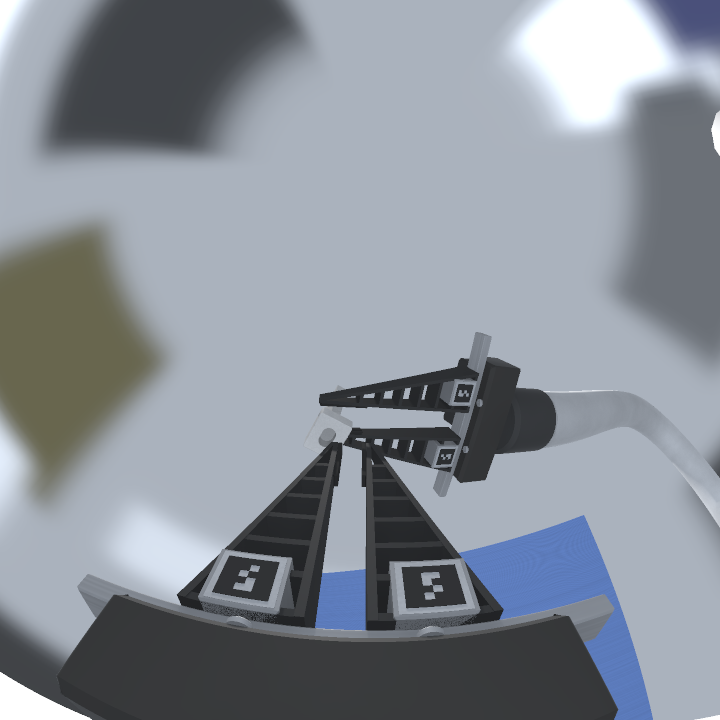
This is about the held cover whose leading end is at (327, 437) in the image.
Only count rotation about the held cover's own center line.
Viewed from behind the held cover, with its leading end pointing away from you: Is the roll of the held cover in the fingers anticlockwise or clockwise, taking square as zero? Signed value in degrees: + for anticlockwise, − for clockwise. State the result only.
19
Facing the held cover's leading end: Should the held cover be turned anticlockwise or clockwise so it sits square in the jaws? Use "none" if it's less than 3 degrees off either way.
anticlockwise
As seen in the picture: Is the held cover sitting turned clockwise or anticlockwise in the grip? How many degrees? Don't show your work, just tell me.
clockwise, 19 degrees
